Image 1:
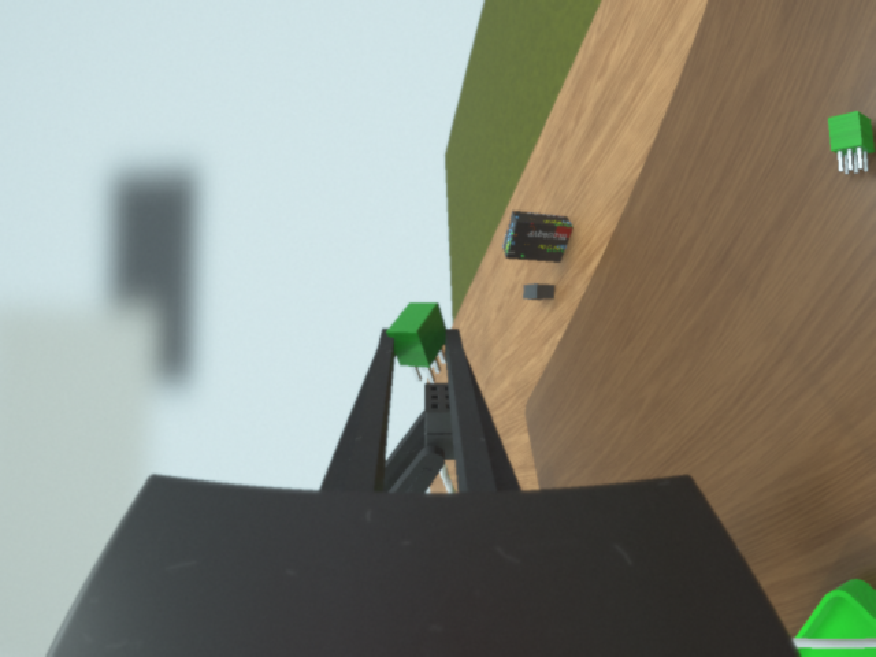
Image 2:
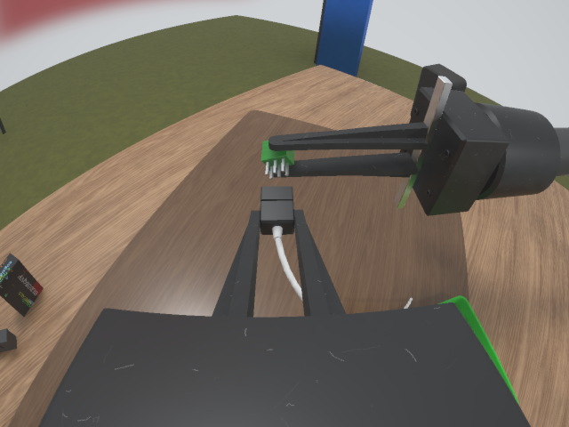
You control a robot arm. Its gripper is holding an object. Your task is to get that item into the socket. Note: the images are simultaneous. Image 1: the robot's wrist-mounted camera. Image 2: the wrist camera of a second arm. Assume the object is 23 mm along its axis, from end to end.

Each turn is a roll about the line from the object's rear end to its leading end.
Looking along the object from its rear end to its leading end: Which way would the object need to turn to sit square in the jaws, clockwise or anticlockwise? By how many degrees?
Anticlockwise, 26 deg

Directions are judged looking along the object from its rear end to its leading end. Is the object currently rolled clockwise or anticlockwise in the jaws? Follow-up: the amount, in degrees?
Clockwise, 26 deg
